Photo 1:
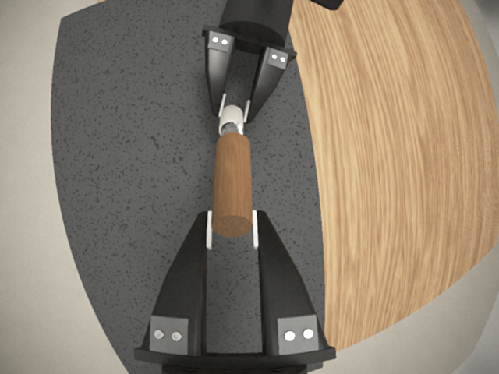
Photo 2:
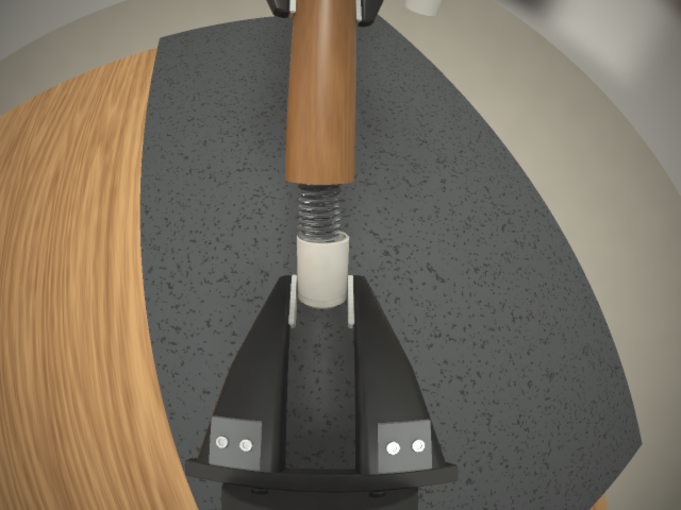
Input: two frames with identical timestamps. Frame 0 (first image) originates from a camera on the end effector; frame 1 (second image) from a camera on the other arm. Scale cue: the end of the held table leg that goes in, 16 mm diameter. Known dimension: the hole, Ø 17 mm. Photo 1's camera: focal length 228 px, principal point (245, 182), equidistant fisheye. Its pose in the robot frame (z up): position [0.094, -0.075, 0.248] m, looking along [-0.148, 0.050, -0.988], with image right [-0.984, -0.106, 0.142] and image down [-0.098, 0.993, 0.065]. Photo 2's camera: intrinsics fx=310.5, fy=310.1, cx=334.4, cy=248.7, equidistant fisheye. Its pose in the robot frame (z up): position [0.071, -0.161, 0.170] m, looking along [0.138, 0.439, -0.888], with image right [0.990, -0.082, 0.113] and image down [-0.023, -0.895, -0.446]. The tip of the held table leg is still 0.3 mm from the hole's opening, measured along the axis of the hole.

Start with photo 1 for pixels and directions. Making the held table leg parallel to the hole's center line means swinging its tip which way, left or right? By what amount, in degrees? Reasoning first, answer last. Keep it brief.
Tip at (233, 130)
50 mm back along its center line: (232, 174)
If it were straight, that would be at (232, 175)
The difference has a component of 0.0 px left
At about 1.6 px/mm, that's 0.0 / 1.6 = 0.0 mm
Its back end leans asin(0.0 / 50) = 0° that way
=> 0°
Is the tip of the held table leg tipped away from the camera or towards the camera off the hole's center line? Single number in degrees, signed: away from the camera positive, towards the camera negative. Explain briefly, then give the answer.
Tip at (233, 130)
50 mm back along its center line: (232, 174)
If it were straight, that would be at (232, 175)
The difference has a component of 1.4 px towards the camera
At about 1.11 px/mm, that's 1.4 / 1.11 = 1.3 mm
Its back end leans asin(1.3 / 50) = 1° that way, so its tip points away from the camera
=> 1
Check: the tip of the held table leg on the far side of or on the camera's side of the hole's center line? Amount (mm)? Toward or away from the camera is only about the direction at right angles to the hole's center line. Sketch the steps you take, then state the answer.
Photo 1: tip at (233, 130), hole at (231, 130)
Photo 2: tip at (318, 235), hole at (323, 235)
Let g be the gap along the axis, d the offset away from photo 1's camera, and s the offset to the right in photo 1
s ≈ 1.9 mm
In photo 1 it looks -0.5 mm out along the axis: 0.57 g + 0.82 d - 0.01 s = -0.5
In photo 2 it looks 0.0 mm out along the axis: 0.96 g + 0.28 d - 0.06 s = 0.0
Solving: g = 0.4 mm, d = -0.8 mm
=> camera's side, 0.8 mm
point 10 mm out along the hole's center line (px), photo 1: (230, 138)
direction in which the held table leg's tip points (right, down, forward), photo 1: [-0.03, -0.72, 0.69]
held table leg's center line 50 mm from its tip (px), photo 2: (321, 97)
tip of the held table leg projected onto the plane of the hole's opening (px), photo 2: (318, 236)
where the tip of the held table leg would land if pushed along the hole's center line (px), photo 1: (233, 130)
